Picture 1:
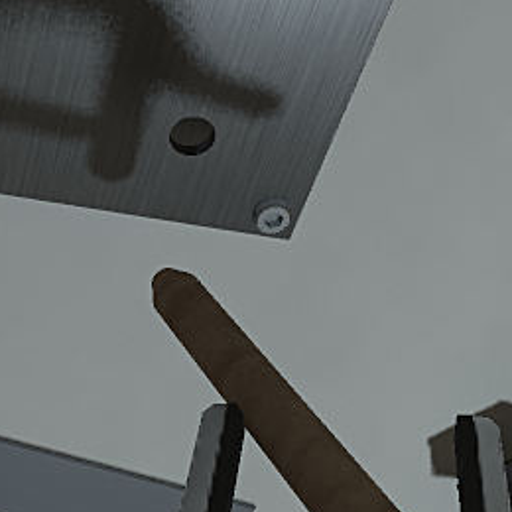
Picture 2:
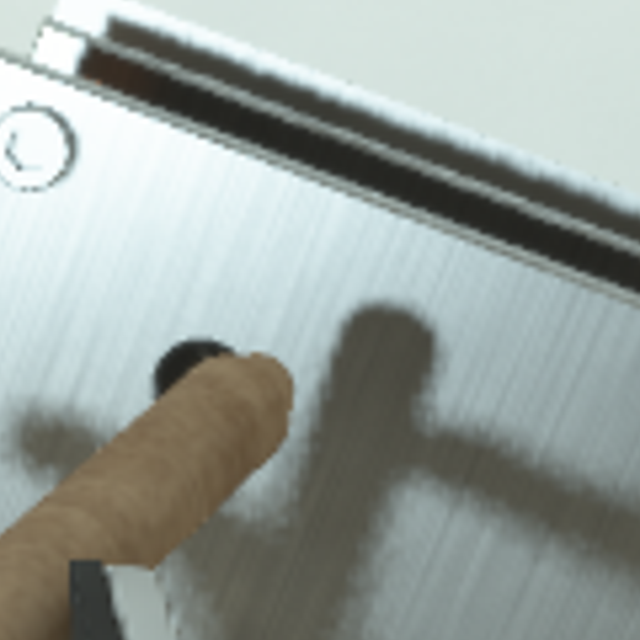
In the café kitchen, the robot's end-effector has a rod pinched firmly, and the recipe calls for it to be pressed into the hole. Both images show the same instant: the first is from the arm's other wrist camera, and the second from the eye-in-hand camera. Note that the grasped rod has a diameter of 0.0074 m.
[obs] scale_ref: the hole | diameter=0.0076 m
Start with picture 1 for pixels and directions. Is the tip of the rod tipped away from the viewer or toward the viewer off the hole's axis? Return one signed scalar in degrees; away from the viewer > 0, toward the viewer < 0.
+9
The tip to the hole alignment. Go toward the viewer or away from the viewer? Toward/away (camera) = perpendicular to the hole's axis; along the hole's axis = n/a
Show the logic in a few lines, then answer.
Picture 1: tip at (165, 280), hole at (192, 136)
Picture 2: tip at (263, 384), hole at (201, 387)
Let g be the gap along the axis, d the offset away from picture 1's camera, and s the offset to the right in picture 1
s ≈ -8.0 mm
In picture 1 it looks 19.9 mm out along the axis: 0.55 g + 0.83 d + 0.04 s = 19.9
In picture 2 it looks -2.2 mm out along the axis: 0.27 g - 0.82 d + 0.51 s = -2.2
Solving: g = 26.9 mm, d = 6.6 mm
Answer: toward
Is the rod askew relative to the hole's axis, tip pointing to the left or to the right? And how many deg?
17° left
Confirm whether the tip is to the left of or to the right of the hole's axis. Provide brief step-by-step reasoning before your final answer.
Tip at (165, 280), hole at (192, 136)
Gap along the axis ≈ 26.8 mm
Pushed straight in, it lands at (150, 176)
Its miss has a component of 48.4 px to the left
Scale that way ≈ 6.09 px/mm
Offset = 48.4 / 6.09 = 7.9 mm
Answer: left
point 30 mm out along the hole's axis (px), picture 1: (217, 251)
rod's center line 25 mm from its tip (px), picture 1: (237, 368)
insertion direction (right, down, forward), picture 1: [-0.21, -0.61, 0.76]
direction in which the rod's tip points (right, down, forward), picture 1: [-0.48, -0.41, 0.77]
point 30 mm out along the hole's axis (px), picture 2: (139, 494)
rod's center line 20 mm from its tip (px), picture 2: (127, 507)
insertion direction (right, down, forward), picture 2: [0.29, -0.19, 0.94]
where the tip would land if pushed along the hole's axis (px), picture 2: (305, 300)
